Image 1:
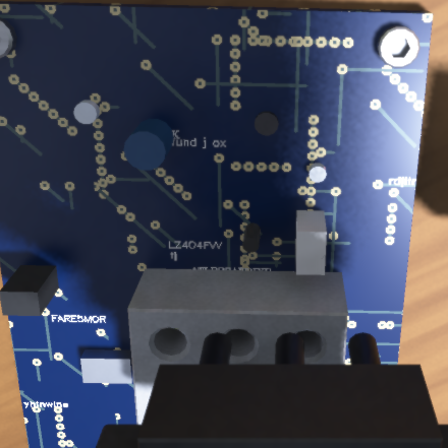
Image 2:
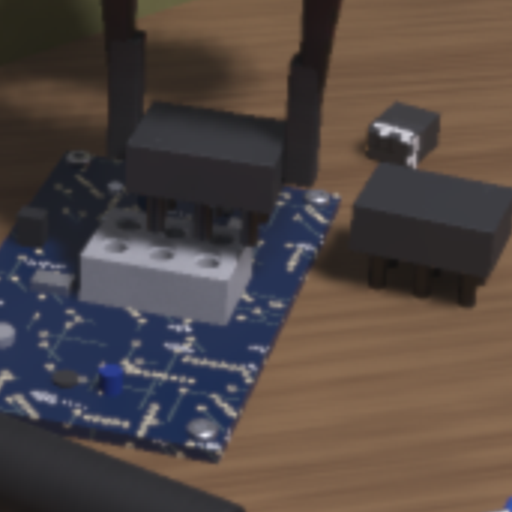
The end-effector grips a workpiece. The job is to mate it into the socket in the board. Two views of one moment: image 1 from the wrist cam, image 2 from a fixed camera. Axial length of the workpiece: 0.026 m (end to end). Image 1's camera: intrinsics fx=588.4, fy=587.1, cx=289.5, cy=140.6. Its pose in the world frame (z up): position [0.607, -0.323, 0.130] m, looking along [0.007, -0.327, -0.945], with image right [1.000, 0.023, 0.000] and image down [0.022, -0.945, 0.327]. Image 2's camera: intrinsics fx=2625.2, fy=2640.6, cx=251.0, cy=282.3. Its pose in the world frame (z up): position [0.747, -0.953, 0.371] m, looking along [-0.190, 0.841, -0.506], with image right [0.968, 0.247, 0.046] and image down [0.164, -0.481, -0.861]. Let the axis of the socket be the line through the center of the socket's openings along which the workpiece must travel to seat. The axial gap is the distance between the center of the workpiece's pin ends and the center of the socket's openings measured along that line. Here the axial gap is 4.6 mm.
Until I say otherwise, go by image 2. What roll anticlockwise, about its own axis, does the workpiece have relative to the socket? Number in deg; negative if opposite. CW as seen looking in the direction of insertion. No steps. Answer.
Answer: 1

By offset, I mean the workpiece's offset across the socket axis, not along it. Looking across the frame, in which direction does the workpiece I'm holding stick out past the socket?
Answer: To the right.

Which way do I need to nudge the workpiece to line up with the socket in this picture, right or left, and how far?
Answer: Left, 9.9 mm

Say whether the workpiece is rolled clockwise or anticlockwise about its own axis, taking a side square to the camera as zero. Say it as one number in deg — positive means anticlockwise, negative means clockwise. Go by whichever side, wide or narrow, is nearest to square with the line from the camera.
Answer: -13

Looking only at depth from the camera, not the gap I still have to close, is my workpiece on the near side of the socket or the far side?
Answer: It's on the far side.

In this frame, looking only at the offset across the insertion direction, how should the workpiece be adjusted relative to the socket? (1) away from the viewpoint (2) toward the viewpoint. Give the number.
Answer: 2

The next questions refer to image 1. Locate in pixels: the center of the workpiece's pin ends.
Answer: (289, 373)

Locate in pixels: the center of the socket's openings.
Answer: (238, 373)

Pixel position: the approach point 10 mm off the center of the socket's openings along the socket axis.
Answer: (233, 416)

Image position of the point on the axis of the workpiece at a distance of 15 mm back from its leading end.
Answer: (289, 446)

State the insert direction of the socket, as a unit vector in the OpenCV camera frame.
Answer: [0.00, -0.33, 0.95]

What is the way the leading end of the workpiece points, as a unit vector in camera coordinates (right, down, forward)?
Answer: [0.00, -0.33, 0.95]

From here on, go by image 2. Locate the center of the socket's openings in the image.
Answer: (168, 242)

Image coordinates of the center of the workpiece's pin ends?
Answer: (208, 224)

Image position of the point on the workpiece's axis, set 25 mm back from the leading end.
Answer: (211, 135)

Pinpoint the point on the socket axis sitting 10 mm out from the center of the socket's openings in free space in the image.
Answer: (169, 207)

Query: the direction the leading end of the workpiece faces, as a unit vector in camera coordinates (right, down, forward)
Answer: [-0.05, 0.86, 0.51]

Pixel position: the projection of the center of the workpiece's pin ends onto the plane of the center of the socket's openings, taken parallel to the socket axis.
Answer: (207, 240)

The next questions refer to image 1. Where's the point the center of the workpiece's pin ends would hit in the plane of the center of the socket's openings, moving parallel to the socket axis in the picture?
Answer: (289, 355)
